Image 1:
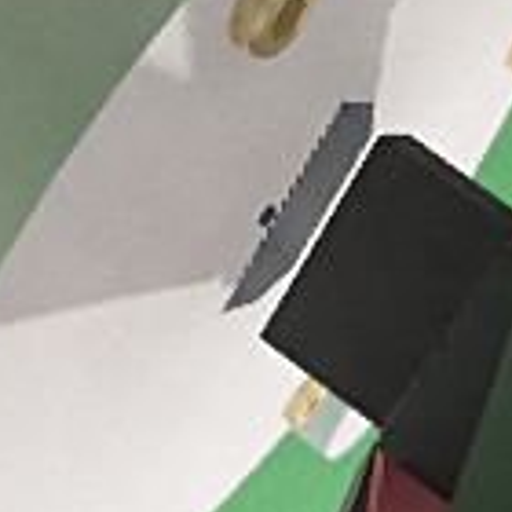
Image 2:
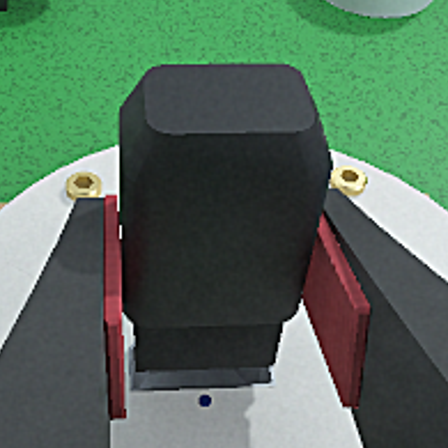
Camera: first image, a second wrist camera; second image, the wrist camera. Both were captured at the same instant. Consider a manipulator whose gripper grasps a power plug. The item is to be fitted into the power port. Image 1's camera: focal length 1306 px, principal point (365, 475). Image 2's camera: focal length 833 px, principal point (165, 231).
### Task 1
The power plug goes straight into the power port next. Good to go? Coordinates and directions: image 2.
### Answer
Yes. It's lined up and straight, so guide it straight in.
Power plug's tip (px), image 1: (340, 232)
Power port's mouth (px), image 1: (306, 206)
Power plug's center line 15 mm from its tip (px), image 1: (472, 330)
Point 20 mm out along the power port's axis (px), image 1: (481, 337)
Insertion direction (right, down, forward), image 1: [-0.78, -0.61, 0.13]
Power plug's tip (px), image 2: (201, 339)
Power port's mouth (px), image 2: (199, 353)
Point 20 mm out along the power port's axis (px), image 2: (208, 273)
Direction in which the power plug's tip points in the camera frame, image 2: [-0.03, 0.68, 0.73]
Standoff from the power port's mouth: 4.0 mm
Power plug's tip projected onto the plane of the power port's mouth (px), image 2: (200, 353)
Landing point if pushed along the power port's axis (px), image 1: (306, 207)
